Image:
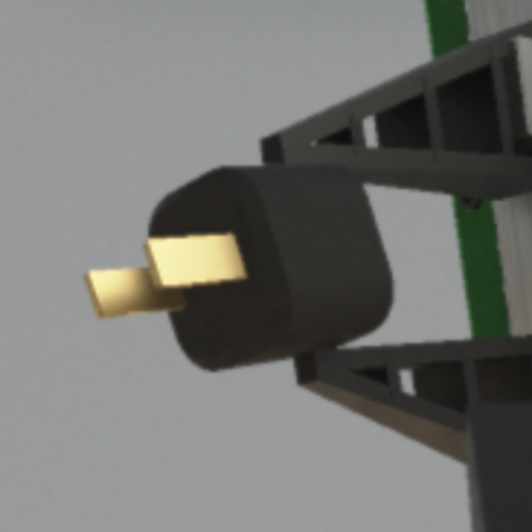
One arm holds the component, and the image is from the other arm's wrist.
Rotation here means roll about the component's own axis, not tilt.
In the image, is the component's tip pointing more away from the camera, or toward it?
Toward
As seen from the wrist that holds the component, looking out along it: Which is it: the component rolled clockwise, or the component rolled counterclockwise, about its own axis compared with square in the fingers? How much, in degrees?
Clockwise, 8.3°
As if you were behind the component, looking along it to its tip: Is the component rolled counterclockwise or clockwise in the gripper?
Clockwise
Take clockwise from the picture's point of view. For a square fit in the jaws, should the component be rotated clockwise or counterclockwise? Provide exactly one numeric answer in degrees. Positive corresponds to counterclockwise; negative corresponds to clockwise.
-8.3
